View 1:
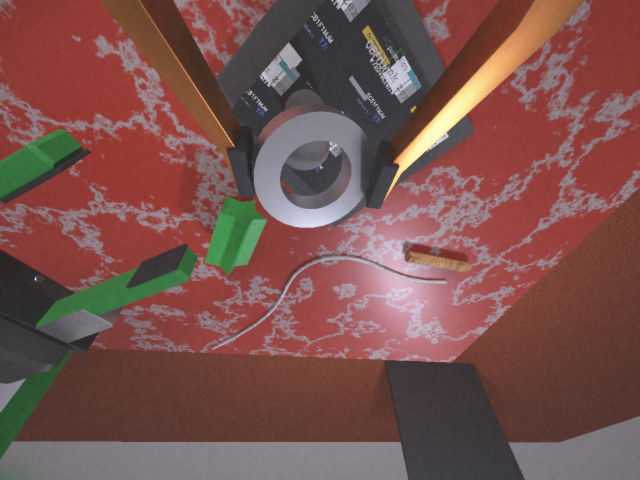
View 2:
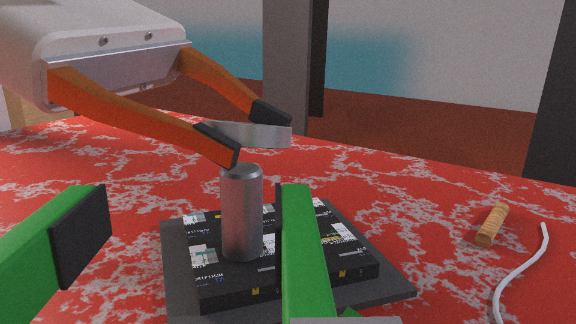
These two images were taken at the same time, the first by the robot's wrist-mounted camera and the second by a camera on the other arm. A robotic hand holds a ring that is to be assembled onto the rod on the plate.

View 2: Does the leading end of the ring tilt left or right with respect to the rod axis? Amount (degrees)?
Left, 5°
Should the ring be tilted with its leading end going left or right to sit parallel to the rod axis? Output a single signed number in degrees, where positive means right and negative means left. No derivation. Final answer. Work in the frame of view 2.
5
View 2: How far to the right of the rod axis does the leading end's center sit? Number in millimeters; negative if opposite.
3.2
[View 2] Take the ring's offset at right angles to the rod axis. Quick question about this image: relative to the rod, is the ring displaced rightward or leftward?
It's displaced rightward.
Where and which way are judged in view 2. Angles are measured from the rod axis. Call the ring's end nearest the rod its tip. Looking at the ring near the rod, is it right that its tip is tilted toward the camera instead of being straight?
Yes
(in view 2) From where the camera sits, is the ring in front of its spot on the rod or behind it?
behind
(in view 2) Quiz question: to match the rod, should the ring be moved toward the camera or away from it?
Toward it
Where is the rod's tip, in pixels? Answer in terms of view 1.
(303, 148)
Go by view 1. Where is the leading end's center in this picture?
(309, 166)
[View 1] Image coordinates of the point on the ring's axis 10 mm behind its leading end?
(316, 176)
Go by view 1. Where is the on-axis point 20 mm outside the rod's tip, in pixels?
(302, 168)
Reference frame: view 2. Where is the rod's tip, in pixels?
(241, 167)
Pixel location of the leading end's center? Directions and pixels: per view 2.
(246, 143)
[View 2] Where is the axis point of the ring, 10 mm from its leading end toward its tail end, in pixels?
(247, 125)
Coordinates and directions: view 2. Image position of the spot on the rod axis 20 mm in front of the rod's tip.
(240, 134)
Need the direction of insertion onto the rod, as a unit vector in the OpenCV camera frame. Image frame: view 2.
[-0.02, 0.94, 0.35]
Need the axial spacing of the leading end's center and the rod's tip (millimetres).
13.9 mm
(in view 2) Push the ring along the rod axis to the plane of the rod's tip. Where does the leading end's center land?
(246, 166)
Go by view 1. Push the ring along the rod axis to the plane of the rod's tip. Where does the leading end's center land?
(309, 152)
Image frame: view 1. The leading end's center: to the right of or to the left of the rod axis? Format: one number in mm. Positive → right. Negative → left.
3.0
